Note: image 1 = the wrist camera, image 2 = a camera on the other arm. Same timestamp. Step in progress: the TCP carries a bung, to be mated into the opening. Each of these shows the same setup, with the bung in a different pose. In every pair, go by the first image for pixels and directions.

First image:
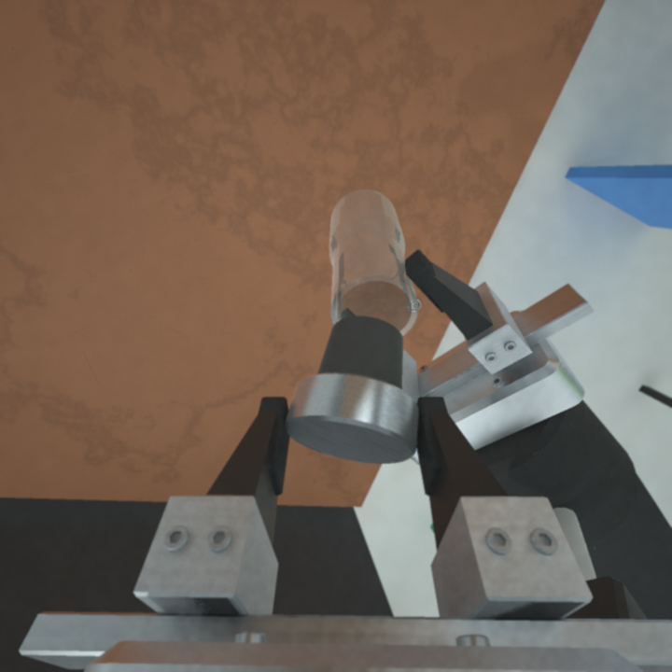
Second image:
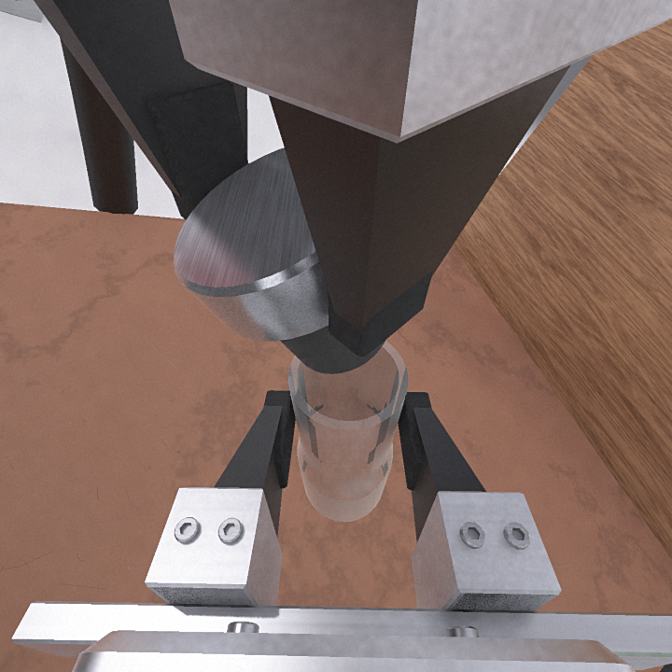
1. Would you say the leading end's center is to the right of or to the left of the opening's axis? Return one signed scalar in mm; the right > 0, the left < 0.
-4
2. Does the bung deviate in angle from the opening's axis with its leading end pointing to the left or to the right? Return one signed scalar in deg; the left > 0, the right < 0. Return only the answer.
-12.6
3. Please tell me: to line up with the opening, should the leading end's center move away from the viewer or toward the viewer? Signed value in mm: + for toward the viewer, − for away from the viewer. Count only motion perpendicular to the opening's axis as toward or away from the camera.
-1
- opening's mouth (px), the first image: (374, 313)
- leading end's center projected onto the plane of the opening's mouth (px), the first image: (364, 311)

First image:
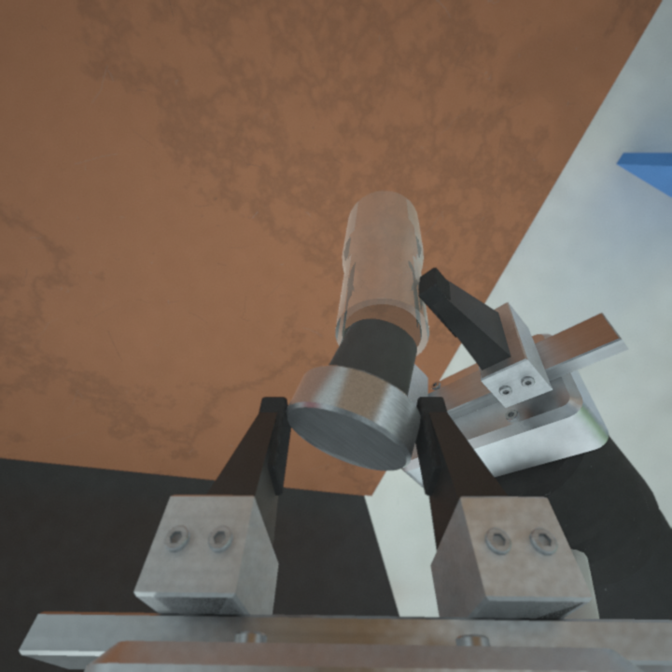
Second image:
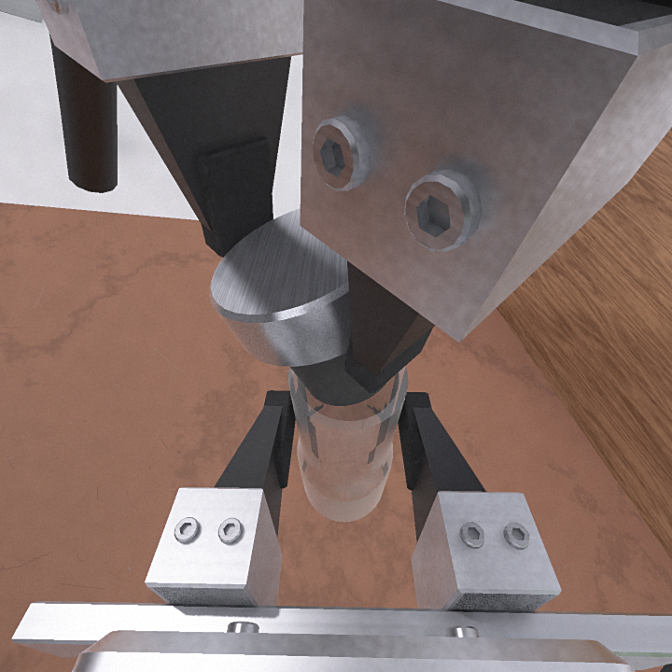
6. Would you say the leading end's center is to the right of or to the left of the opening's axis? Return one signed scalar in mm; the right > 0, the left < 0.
0
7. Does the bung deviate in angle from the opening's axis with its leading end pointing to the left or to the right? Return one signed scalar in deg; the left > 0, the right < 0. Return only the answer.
-16.0
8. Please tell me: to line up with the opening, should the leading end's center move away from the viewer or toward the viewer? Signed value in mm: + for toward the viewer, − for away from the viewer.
0
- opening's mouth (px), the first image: (381, 335)
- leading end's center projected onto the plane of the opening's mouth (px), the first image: (381, 335)

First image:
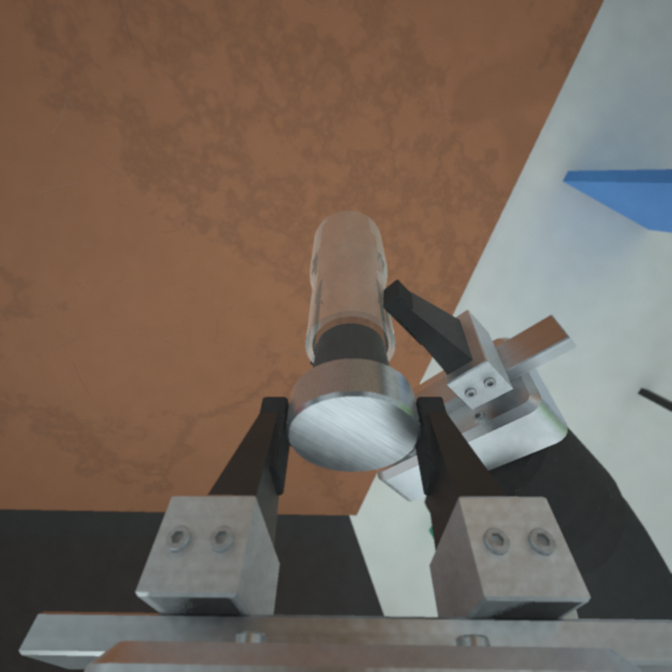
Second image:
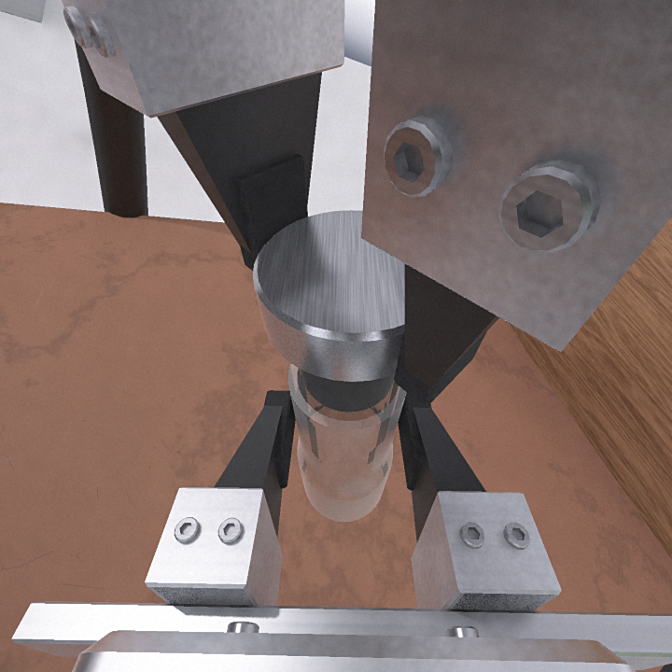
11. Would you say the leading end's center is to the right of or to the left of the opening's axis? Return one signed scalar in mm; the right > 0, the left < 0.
0
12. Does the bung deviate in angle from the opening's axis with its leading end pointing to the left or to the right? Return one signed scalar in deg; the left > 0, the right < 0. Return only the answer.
0.0
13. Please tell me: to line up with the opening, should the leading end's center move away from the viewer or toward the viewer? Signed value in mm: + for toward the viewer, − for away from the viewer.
0
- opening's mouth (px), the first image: (350, 347)
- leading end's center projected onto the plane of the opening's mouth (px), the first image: (350, 347)

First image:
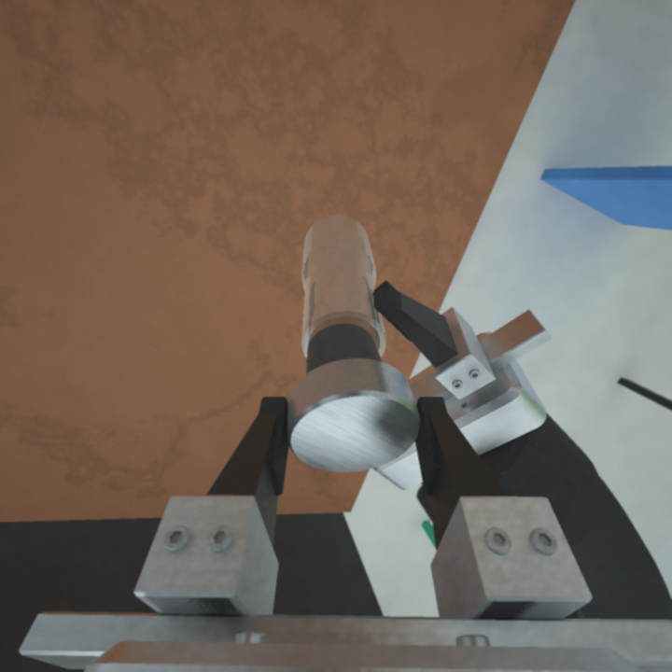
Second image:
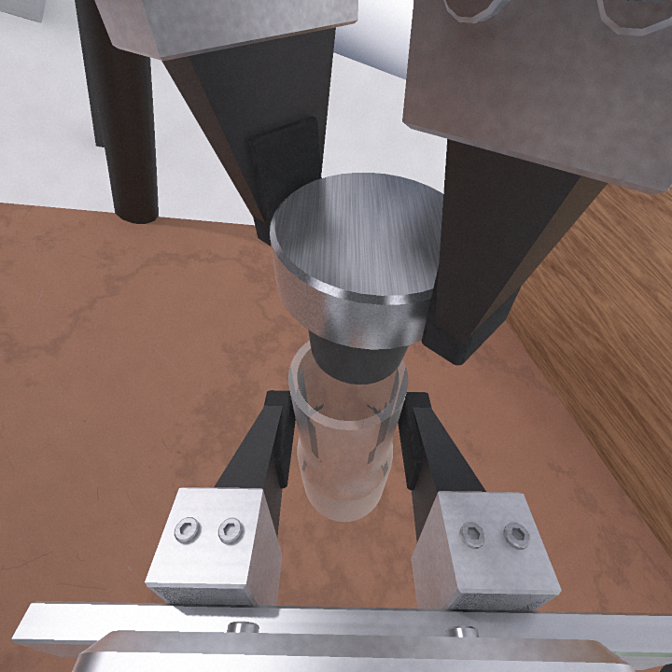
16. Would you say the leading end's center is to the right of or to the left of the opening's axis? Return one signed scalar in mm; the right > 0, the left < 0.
-1
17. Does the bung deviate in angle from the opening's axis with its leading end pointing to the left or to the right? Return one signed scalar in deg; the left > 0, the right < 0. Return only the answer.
3.6
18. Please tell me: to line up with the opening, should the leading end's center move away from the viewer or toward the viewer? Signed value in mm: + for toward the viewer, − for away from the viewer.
-5
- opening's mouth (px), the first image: (344, 345)
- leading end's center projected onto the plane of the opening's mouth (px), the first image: (340, 336)
